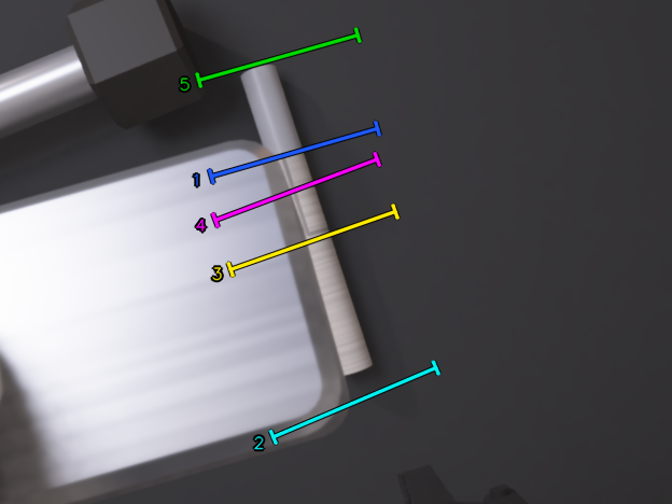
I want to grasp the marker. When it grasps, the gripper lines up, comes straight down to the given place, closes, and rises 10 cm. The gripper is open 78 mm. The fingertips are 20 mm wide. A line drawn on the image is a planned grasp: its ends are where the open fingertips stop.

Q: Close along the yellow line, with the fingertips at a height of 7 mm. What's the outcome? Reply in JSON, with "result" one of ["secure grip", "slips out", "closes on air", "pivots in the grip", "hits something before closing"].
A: {"result": "secure grip"}
